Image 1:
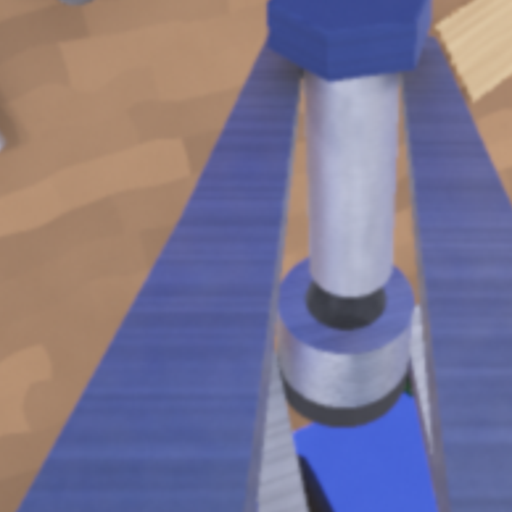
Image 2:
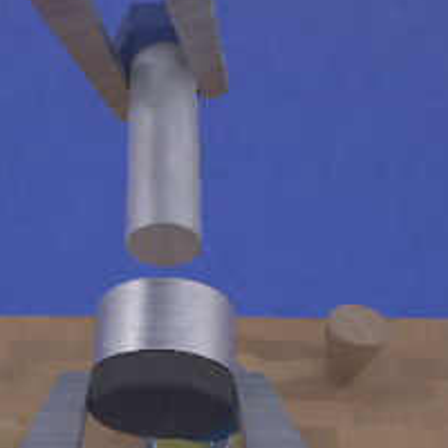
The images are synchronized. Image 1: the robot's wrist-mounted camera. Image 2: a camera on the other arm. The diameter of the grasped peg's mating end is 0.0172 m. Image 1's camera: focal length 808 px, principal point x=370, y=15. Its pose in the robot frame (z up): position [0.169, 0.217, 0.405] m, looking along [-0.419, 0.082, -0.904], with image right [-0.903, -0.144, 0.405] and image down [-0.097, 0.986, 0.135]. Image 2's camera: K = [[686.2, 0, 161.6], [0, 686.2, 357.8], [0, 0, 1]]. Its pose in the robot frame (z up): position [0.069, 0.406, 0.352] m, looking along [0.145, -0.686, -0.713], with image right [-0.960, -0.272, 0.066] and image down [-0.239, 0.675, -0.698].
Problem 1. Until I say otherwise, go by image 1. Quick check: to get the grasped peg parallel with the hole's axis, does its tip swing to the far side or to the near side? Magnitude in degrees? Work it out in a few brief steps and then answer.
Tip at x=351, y=264
50 mm back along its center line: x=351, y=62
If it were straight, that would be at x=361, y=57
The difference has a component of 4.8 px to the near side
At about 2.84 px/mm, that's 4.8 / 2.84 = 1.7 mm
Its rear end leans asin(1.7 / 50) = 2° that way, so its tip points to the far side
Answer: near side, 2°
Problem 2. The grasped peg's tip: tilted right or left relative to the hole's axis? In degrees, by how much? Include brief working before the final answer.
Tip at x=351, y=264
50 mm back along its center line: x=351, y=62
If it were straight, that would be at x=361, y=57
The difference has a component of 9.8 px left
At about 5.6 px/mm, that's 9.8 / 5.6 = 1.8 mm
Its rear end leans asin(1.8 / 50) = 2° that way, so its tip points right
Answer: right, 2°
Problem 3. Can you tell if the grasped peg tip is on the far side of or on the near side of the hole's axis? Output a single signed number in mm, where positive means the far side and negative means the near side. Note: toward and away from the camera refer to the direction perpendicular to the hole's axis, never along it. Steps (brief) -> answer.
Image 1: tip at x=351, y=264, hole at x=345, y=297
Image 2: tip at x=163, y=245, hole at x=165, y=314
Let g be the gap along the axis, d the offset away from image 1's camera, and s the offset to the right in image 1
s ≈ 0.8 mm
In image 1 it looks 6.7 mm out along the axis: 0.69 g + 0.73 d = 6.7
In image 2 it looks 15.5 mm out along the axis: 0.87 g - 0.46 d + 0.19 s = 15.5
Solving: g = 15.0 mm, d = -5.0 mm
Answer: -5.0
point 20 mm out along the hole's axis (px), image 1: x=349, y=229
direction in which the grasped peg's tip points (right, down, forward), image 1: [-0.01, 0.87, 0.49]
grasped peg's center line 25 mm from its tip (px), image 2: x=163, y=159
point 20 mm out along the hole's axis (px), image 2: x=169, y=241
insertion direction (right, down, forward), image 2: [-0.05, 0.90, -0.44]
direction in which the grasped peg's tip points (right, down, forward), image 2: [0.00, 0.91, -0.42]
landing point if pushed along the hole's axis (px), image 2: x=160, y=303
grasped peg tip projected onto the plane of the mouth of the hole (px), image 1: x=348, y=315
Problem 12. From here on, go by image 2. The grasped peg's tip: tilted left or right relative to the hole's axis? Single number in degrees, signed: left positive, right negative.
-3
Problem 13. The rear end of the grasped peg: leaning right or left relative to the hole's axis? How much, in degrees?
left, 3°
